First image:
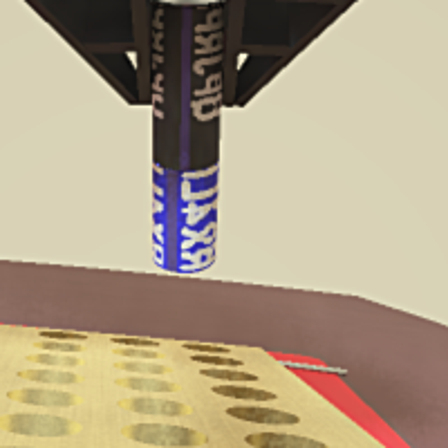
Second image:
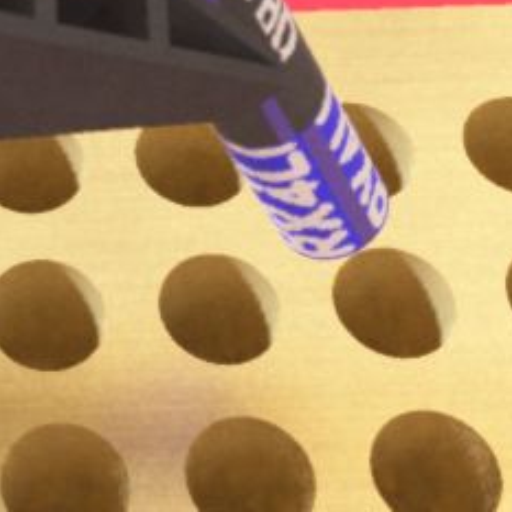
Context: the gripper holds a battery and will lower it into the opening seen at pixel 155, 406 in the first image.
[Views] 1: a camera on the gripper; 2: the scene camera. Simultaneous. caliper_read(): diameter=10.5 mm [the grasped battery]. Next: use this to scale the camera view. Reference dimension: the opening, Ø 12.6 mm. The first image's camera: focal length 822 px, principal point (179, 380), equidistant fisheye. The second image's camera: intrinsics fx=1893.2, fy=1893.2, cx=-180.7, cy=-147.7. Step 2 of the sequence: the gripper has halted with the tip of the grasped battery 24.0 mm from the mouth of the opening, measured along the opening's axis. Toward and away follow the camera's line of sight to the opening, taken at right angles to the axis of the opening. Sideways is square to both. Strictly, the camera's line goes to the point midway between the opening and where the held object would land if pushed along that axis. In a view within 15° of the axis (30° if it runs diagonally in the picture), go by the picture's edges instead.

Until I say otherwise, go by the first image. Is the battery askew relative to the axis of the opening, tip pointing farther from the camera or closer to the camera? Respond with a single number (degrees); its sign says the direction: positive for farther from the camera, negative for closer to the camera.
28

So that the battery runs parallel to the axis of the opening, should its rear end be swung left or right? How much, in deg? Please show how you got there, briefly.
Tip at (184, 259)
30 mm back along its center line: (186, 87)
If it were straight, that would be at (203, 82)
The difference has a component of 15.7 px left
At about 6.33 px/mm, that's 15.7 / 6.33 = 2.5 mm
Its rear end leans asin(2.5 / 30) = 5° that way, so its tip points right
So: Right, 5°

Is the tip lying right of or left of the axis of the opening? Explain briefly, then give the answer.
Tip at (184, 259), opening at (155, 406)
Gap along the axis ≈ 24.0 mm
Pushed straight in, it lands at (169, 399)
Its miss has a component of 12.9 px right
Scale that way ≈ 5.99 px/mm
Offset = 12.9 / 5.99 = 2.2 mm
So: Right

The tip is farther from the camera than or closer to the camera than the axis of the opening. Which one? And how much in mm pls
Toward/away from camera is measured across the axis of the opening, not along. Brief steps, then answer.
The first image: tip at (184, 259), opening at (155, 406)
The second image: tip at (333, 212), opening at (219, 308)
Let g be the gap along the axis, d the offset away from the first image's camera, and s the offset to the right in the first image
s ≈ 2.2 mm
In the first image it looks 24.9 mm out along the axis: 0.98 g + 0.22 d = 24.9
In the second image it looks 7.2 mm across the axis (right is positive): 0.95 d + 0.31 s = 7.2
Solving: g = 23.9 mm, d = 6.9 mm
So: Farther, 6.9 mm
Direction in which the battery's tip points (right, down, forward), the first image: [-0.01, 0.79, 0.62]
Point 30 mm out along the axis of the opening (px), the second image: (266, 154)
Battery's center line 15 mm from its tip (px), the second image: (279, 119)
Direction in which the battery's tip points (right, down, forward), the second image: [0.47, 0.65, 0.59]
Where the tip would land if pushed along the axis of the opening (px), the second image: (289, 331)
